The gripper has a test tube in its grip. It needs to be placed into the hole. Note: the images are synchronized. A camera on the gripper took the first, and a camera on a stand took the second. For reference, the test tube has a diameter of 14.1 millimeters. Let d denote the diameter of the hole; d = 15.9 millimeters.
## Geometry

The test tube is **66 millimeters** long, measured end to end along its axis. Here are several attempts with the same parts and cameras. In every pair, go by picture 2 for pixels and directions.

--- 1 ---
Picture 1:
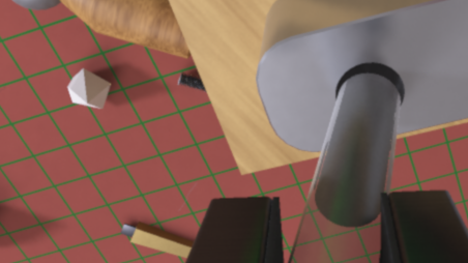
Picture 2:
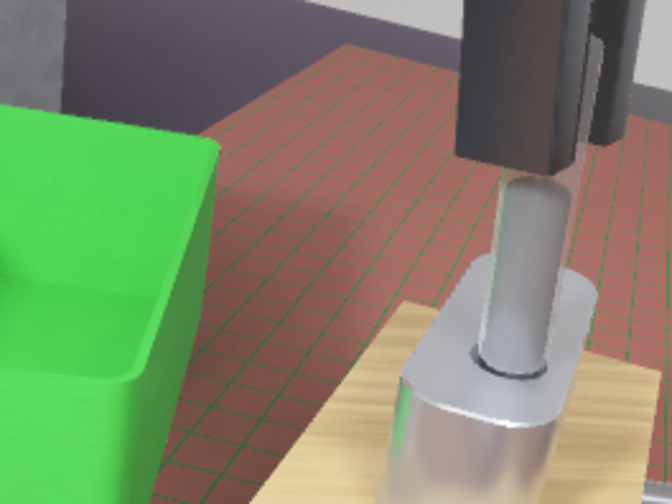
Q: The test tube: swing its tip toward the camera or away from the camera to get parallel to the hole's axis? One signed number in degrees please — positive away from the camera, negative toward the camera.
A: -9.5

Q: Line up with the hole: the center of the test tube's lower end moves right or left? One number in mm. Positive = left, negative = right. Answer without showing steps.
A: 0.6

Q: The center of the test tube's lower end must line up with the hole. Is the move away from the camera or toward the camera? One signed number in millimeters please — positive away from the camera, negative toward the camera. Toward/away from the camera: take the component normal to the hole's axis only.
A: 0.4

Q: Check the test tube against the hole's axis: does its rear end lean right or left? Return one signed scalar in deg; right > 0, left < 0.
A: -3.7

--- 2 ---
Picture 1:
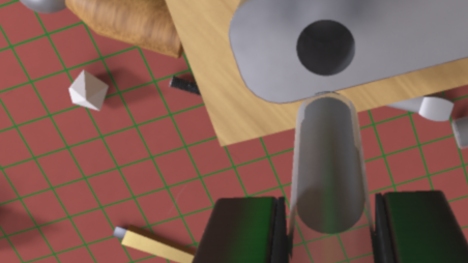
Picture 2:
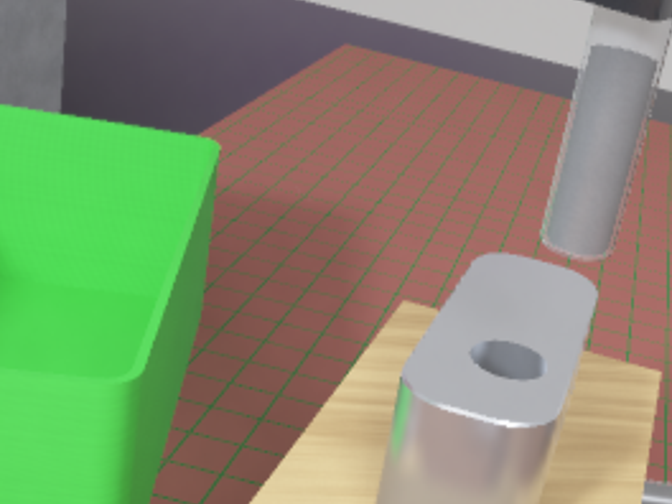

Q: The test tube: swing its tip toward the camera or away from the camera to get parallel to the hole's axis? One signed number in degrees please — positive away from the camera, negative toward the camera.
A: 0.0

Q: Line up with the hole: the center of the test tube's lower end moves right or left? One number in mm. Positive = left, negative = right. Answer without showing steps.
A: 7.3

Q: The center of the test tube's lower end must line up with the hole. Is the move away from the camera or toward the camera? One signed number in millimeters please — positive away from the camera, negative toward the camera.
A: 2.7

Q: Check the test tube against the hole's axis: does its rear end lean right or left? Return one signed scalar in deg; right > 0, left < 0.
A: 0.0
